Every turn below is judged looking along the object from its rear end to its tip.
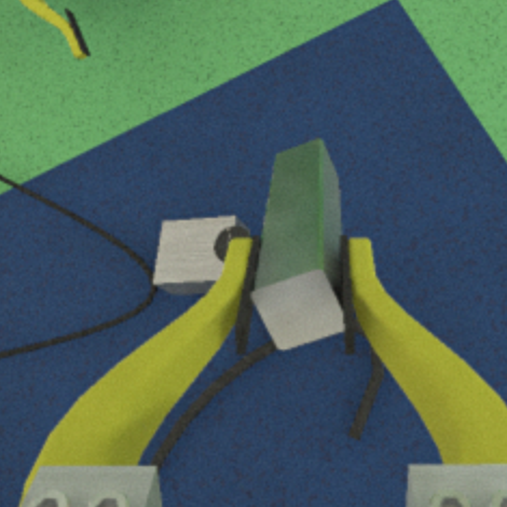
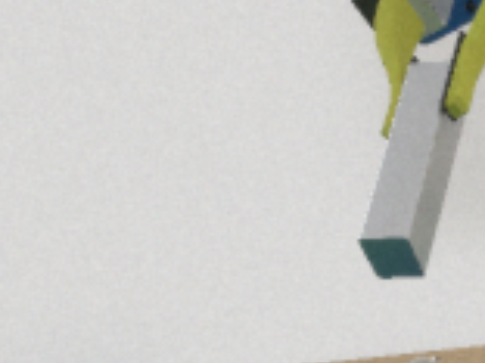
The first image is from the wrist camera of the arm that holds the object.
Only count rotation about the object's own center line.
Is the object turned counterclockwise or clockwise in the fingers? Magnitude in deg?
Counterclockwise, 21°

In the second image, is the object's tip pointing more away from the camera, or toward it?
Toward

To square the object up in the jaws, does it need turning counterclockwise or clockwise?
Clockwise
